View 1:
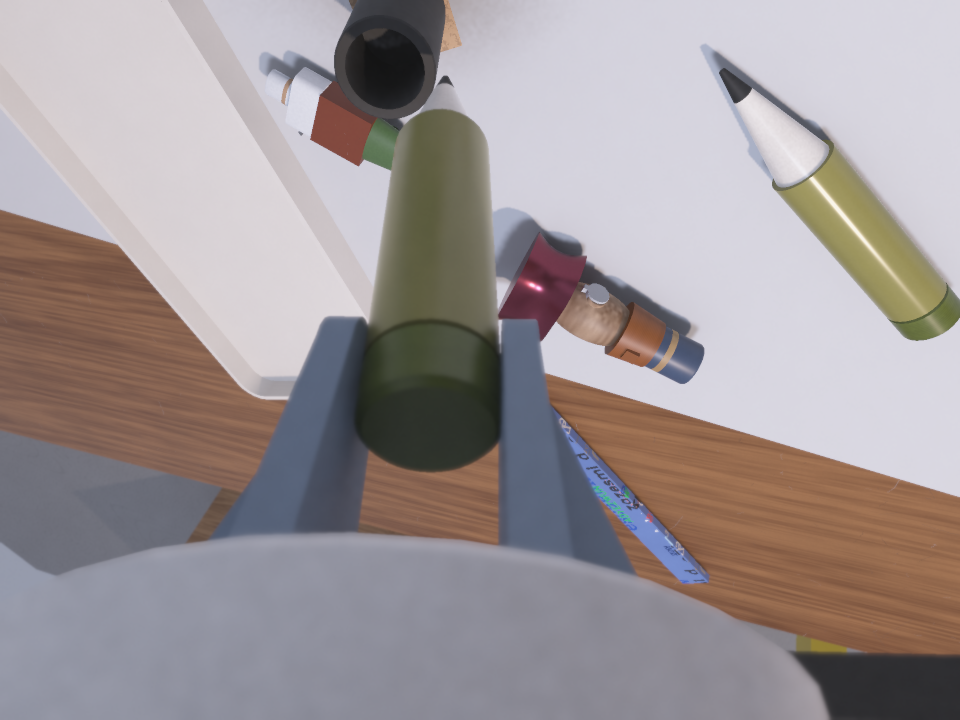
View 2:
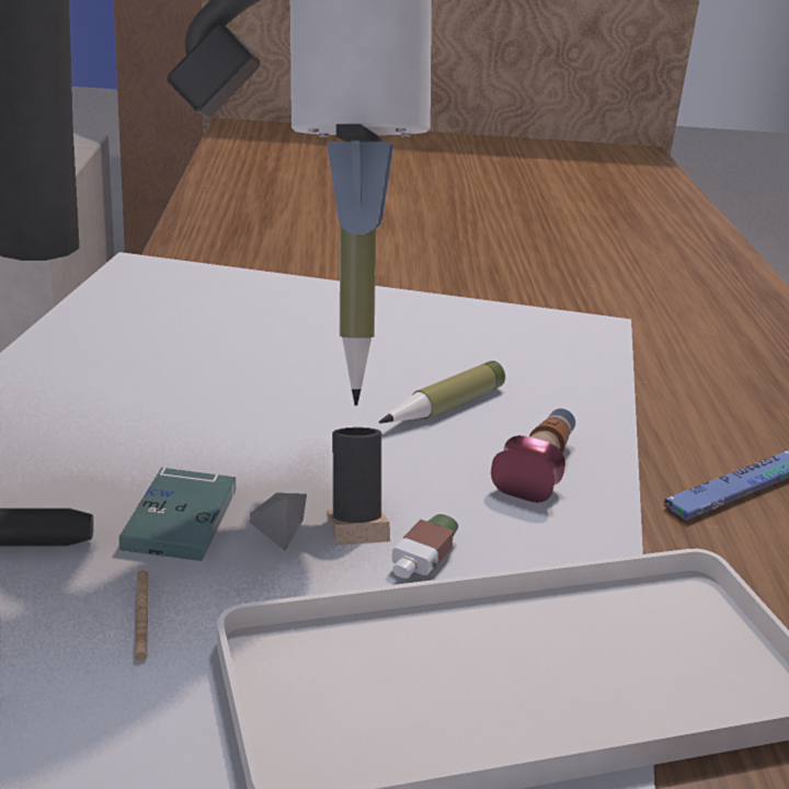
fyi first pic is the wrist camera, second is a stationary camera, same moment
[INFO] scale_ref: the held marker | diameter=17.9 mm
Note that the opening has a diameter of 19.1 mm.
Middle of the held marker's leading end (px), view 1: [445, 79]
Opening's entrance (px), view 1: [385, 70]
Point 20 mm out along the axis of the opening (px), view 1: [374, 105]
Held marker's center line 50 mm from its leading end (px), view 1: [440, 196]
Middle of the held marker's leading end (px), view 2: [356, 405]
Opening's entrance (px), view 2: [357, 431]
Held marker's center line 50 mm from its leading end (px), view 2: [357, 306]
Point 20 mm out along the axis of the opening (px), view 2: [356, 391]
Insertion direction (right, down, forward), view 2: [0.00, 0.99, 0.17]
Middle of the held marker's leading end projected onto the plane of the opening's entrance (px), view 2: [356, 425]
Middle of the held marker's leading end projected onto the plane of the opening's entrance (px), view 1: [447, 62]
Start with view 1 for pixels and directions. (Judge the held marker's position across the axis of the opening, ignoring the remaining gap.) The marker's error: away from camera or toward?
Toward the camera.
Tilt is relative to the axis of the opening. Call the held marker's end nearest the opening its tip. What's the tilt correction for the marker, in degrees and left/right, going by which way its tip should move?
2° right
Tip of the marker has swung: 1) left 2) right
1
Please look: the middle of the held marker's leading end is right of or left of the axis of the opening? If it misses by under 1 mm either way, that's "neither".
Right
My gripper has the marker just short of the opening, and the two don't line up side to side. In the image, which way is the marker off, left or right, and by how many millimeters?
Right, 13.9 mm
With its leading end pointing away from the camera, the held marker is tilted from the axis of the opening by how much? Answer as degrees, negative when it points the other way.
0
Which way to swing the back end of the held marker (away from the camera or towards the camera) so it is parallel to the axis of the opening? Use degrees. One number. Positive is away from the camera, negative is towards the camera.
0
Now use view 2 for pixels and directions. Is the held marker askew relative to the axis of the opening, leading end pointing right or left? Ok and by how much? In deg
Left, 1°
